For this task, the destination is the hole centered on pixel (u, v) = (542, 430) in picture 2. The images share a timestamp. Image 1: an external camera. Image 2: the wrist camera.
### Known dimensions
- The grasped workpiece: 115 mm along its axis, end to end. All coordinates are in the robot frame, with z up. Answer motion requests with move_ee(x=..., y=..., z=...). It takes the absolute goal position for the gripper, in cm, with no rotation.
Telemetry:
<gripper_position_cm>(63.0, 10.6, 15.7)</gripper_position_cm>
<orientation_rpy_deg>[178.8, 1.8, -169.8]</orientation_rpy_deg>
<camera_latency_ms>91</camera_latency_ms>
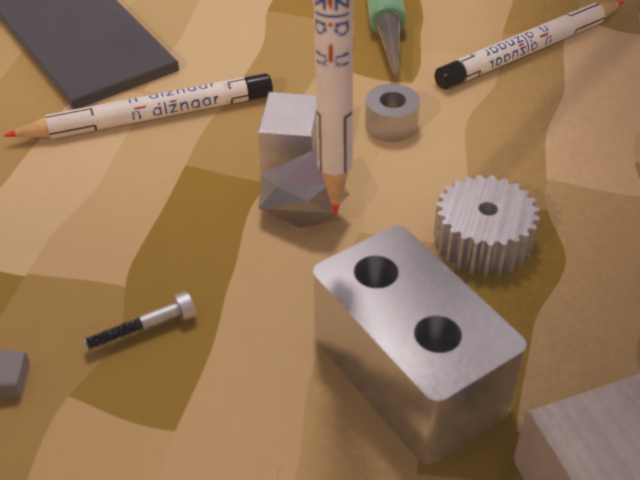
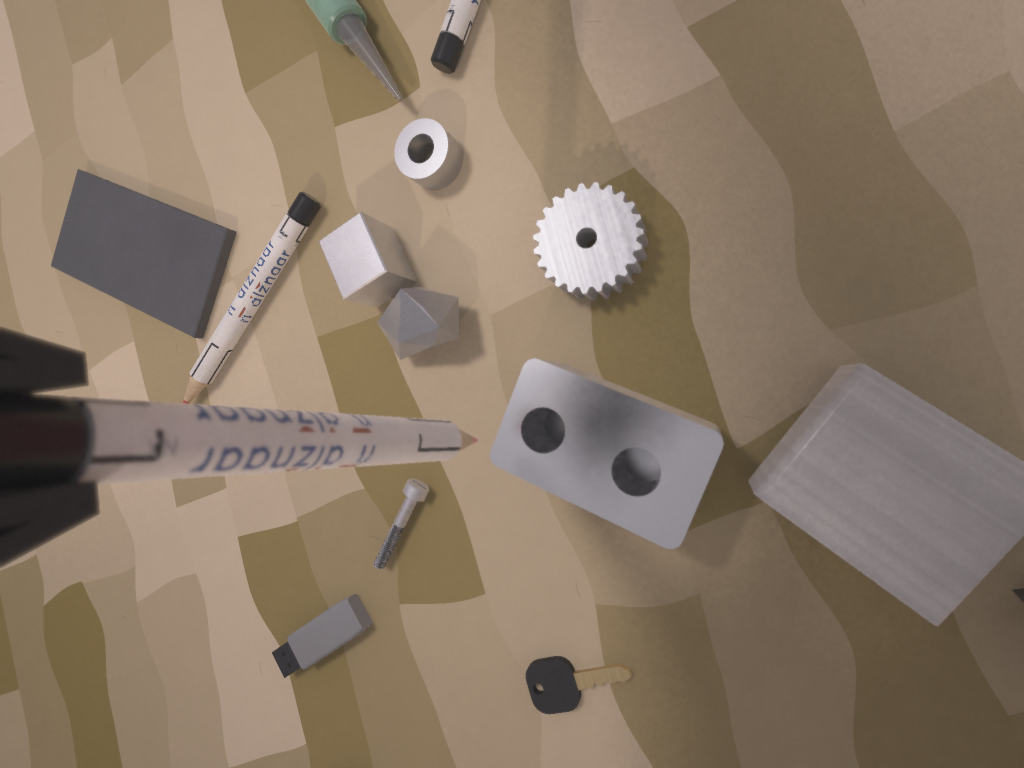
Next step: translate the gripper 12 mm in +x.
move_ee(x=64.2, y=10.6, z=15.7)
